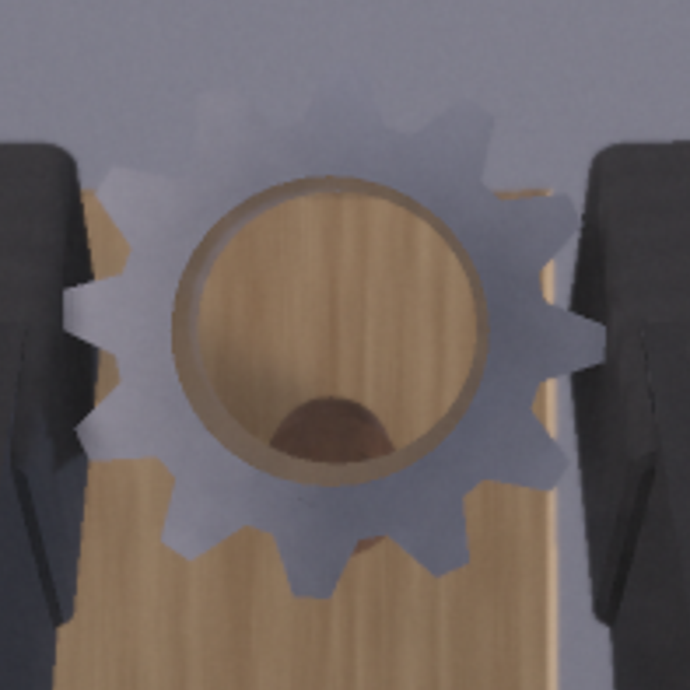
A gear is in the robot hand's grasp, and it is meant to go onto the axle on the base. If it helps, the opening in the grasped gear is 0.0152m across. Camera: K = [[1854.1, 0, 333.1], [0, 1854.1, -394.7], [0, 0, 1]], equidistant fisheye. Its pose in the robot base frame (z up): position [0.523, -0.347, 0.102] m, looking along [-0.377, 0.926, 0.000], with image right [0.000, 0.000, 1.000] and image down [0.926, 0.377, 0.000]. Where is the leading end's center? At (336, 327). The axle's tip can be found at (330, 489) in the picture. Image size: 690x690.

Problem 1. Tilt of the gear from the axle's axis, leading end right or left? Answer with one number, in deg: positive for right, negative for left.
+2
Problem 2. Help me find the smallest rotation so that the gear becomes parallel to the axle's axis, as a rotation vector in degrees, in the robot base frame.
[-2, 0, -1]
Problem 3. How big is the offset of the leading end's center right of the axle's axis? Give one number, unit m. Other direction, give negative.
+0.0004
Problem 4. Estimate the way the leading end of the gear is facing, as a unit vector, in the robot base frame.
[-0.01, 1.00, 0.03]
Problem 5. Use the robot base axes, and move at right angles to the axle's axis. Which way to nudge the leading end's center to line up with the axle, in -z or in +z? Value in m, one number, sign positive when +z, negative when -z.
-0.0004
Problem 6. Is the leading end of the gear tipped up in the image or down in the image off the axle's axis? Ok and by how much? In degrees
up, 1°
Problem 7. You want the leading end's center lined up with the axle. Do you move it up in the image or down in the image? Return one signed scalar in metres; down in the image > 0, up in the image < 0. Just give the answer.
+0.0130
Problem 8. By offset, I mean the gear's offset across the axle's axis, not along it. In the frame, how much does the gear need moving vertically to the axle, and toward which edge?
13.0 mm, toward the bottom edge
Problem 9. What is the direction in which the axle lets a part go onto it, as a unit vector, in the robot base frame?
[0.00, 1.00, 0.00]
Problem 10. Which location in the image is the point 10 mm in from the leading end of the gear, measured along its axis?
(331, 330)
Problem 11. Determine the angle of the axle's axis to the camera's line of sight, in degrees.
5°
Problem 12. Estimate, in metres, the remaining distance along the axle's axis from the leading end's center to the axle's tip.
Unclear from nearly end-on: roughly 0.0420 to 0.0580 m. A side view would settle it.
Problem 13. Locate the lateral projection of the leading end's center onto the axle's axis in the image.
(329, 560)
